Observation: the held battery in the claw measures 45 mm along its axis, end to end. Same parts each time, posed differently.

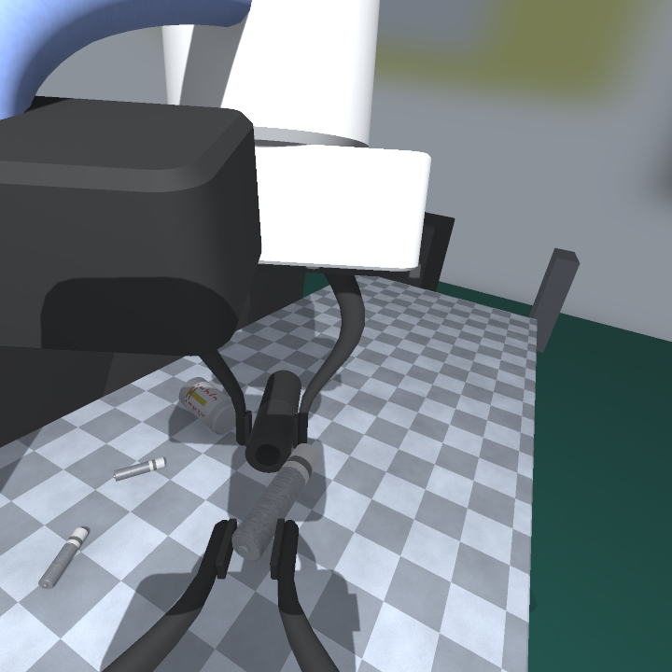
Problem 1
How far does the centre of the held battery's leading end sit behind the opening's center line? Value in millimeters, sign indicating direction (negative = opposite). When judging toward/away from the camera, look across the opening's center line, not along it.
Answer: -18

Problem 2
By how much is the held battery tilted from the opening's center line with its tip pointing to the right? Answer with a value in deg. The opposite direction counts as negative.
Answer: 20

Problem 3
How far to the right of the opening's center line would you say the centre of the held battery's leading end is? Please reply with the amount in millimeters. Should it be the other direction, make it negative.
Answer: 16
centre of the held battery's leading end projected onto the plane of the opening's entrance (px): (310, 427)
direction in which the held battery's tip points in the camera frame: [0.35, -0.36, 0.86]
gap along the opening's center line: 17 mm

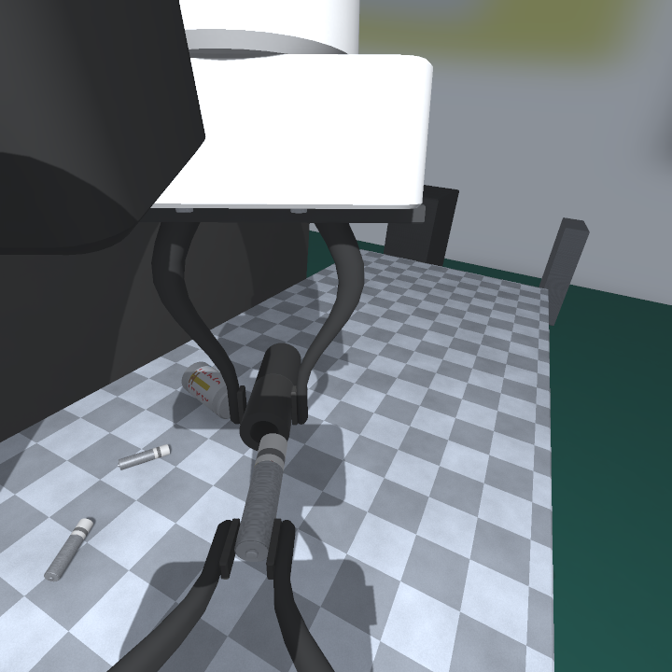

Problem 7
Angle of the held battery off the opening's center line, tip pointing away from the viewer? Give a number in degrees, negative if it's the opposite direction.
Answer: -3

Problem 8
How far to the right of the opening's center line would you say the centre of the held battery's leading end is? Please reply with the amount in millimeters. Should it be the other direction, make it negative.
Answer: 5
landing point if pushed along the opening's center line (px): (276, 433)
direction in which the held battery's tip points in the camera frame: [0.01, -0.48, 0.88]
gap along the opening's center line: 6 mm

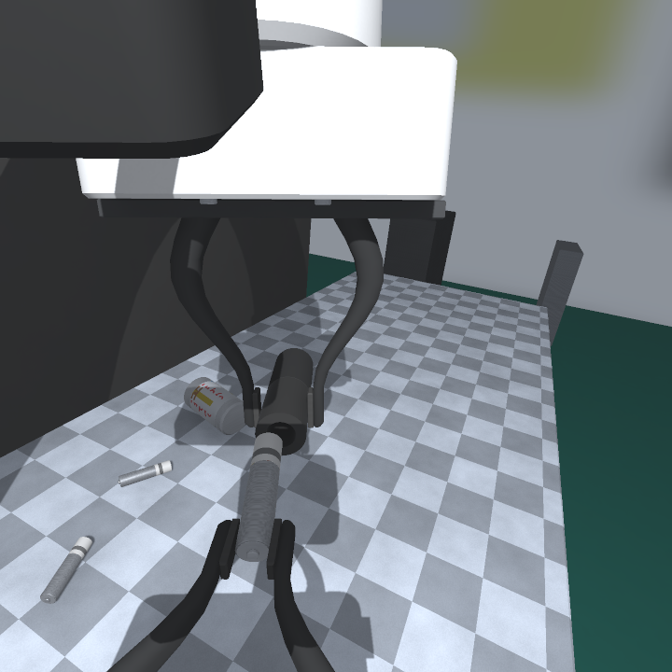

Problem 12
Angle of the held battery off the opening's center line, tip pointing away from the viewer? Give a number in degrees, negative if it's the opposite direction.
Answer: -7

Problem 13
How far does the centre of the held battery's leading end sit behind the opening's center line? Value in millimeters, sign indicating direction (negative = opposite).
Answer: 3

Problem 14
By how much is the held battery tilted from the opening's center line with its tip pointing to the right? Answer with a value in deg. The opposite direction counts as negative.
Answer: -4

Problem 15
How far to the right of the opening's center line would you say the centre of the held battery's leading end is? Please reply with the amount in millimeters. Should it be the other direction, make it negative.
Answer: -4
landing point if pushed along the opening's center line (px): (269, 438)
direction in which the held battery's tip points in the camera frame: [-0.04, -0.49, 0.87]
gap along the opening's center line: 2 mm

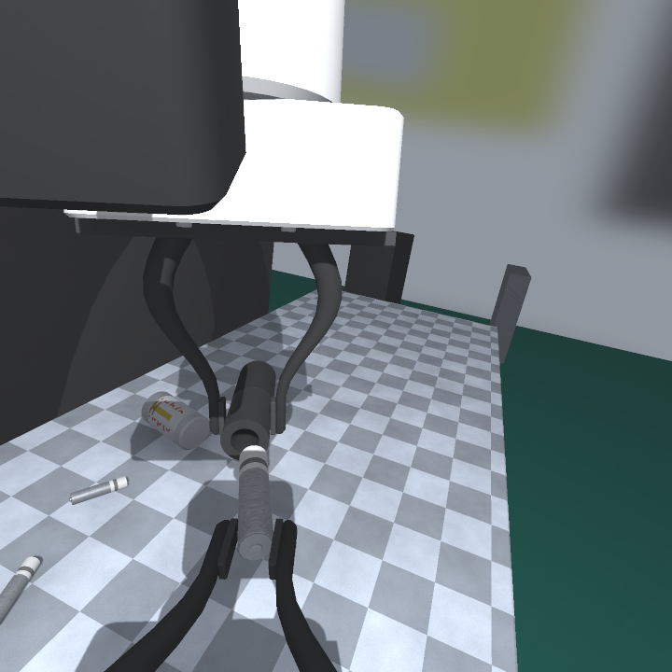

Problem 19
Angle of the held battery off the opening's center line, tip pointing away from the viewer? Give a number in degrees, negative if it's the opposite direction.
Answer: 2

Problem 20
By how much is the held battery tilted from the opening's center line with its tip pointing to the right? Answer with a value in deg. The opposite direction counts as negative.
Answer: -6

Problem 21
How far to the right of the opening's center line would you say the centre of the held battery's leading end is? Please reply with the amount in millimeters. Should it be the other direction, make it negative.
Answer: 4
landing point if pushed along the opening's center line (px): (255, 440)
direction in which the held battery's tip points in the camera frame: [-0.21, -0.31, 0.93]
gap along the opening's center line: 11 mm

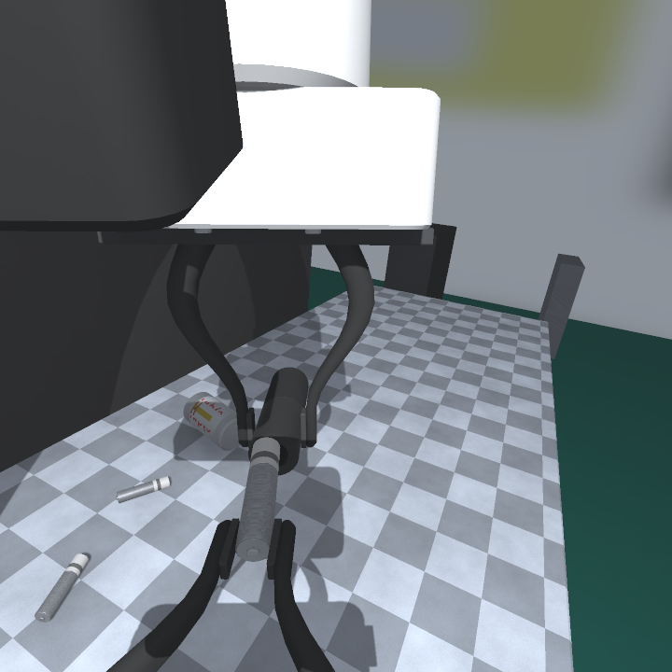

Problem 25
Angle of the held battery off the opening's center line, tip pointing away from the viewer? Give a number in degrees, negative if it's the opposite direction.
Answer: -4

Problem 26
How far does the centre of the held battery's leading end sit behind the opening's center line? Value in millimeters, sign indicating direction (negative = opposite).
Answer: -3

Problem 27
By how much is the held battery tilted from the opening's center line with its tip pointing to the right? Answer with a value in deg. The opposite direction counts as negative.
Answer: -5

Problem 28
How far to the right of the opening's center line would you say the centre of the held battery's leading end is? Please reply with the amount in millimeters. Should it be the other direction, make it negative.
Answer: -3
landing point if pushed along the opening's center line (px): (266, 446)
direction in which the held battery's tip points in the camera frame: [-0.07, -0.42, 0.90]
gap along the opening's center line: 1 mm

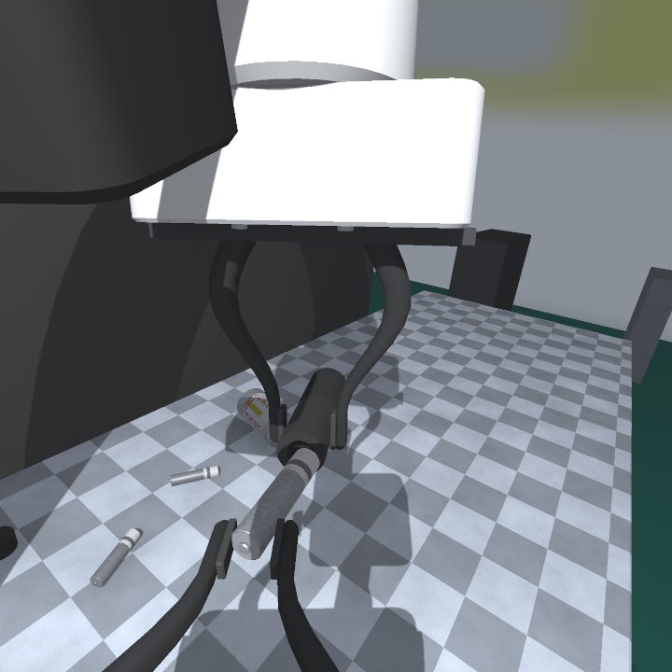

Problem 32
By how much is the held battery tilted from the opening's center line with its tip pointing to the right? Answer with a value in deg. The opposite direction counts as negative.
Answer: 10

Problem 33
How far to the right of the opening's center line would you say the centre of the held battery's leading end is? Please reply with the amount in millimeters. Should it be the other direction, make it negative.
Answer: 3
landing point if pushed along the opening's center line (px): (308, 456)
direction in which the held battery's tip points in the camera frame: [0.34, -0.29, 0.89]
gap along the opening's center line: 2 mm

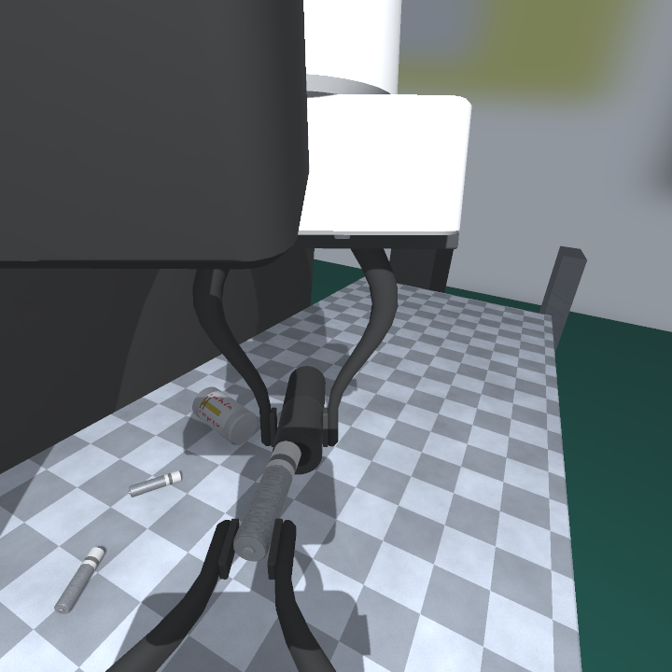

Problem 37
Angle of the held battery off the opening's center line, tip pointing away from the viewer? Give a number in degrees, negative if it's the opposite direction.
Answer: -2

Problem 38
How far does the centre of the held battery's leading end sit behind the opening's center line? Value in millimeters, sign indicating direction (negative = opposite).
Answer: -3

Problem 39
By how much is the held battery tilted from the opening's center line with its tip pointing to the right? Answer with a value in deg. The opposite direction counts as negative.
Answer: 8

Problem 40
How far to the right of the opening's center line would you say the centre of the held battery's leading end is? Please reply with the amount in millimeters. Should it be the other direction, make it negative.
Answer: -4
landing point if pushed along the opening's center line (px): (288, 446)
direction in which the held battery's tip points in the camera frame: [0.14, -0.37, 0.92]
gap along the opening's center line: 3 mm
